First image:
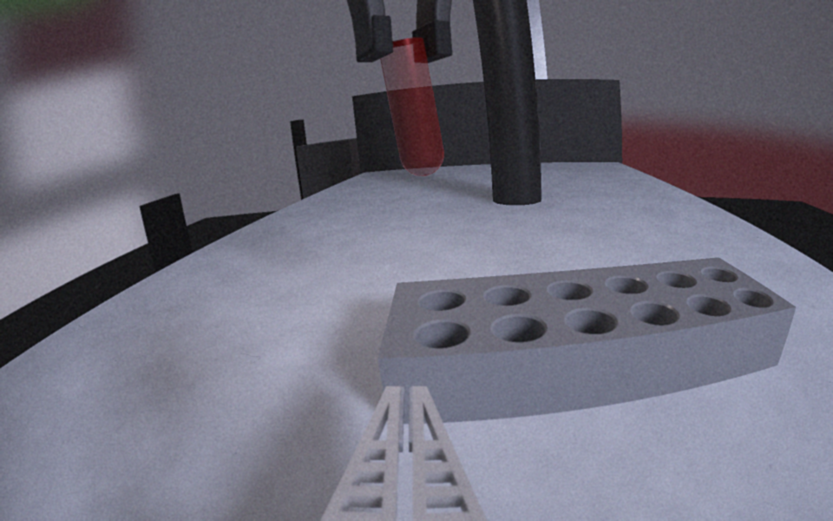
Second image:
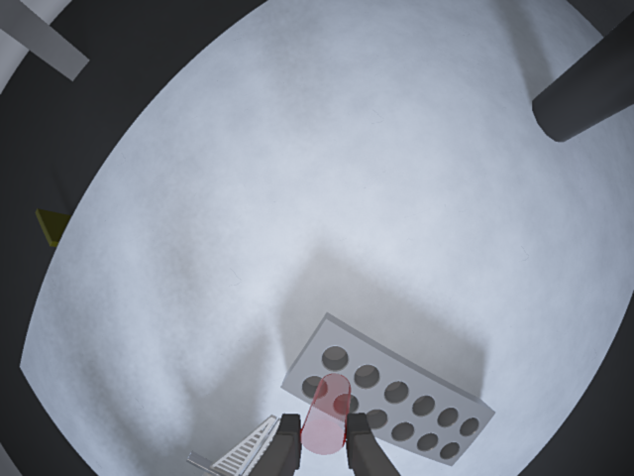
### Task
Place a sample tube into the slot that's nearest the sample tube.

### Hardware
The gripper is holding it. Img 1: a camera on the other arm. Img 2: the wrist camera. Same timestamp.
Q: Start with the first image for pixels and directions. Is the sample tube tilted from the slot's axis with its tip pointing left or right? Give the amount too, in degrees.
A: 5° right
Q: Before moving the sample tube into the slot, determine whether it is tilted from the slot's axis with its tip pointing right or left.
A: right
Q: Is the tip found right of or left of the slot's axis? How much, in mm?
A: 2.8 mm left
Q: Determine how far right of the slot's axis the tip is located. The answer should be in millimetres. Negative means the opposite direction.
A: -2.8
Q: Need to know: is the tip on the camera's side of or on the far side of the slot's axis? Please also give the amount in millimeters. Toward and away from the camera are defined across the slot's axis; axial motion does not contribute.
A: 4.1 mm to the far side
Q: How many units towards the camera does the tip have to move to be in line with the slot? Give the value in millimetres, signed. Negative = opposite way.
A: 4.1
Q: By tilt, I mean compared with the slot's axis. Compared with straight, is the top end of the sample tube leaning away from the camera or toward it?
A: Toward
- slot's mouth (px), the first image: (441, 299)
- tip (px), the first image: (425, 175)
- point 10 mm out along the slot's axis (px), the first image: (440, 281)
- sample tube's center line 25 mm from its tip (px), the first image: (416, 124)
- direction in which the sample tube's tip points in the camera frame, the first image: [0.18, 0.91, 0.38]
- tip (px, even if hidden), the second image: (335, 382)
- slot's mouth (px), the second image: (335, 358)
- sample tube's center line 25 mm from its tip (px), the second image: (331, 399)
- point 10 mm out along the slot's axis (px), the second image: (335, 362)
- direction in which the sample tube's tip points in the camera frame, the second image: [0.15, 0.05, 0.99]
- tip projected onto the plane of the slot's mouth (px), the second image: (334, 353)
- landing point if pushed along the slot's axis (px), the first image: (436, 296)
